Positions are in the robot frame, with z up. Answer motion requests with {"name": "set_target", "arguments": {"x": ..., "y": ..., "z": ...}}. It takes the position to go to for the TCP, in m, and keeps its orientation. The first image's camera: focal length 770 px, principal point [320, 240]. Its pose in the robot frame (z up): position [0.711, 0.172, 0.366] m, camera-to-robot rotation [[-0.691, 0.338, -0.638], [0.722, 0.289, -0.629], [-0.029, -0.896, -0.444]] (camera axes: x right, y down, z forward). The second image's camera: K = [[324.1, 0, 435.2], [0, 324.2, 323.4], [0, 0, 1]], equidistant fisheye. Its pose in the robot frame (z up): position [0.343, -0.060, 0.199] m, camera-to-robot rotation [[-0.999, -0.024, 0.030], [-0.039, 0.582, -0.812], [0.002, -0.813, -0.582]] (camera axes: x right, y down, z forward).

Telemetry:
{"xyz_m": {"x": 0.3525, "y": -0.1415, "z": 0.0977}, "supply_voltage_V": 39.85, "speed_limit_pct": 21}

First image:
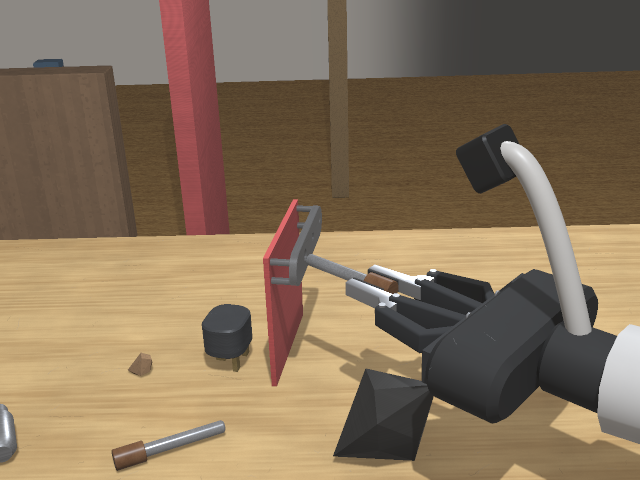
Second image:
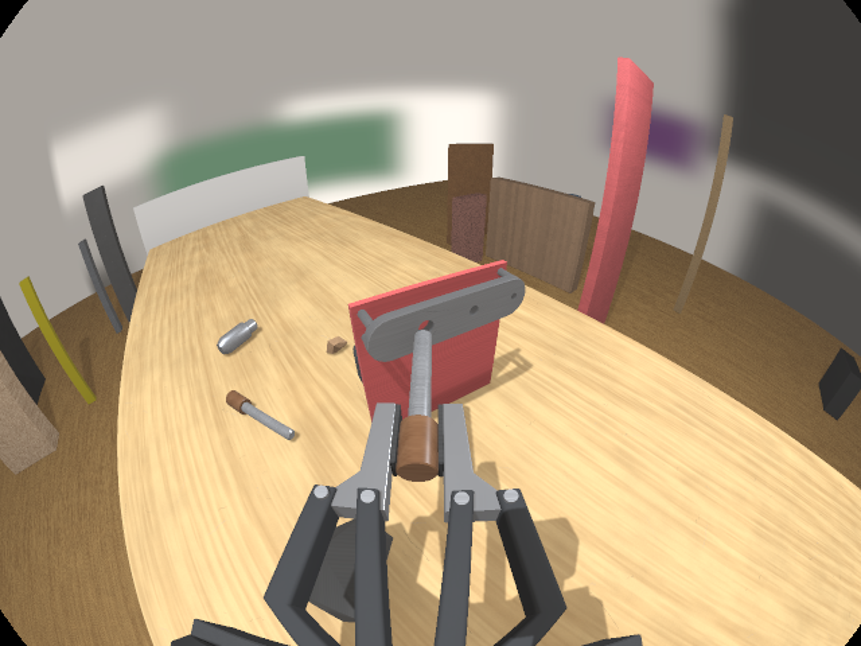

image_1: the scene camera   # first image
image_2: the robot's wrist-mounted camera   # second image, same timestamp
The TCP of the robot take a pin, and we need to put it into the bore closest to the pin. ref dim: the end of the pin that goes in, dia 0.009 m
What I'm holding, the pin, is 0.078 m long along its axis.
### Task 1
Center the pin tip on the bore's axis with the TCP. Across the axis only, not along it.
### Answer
{"name": "set_target", "arguments": {"x": 0.3495, "y": -0.1435, "z": 0.0993}}
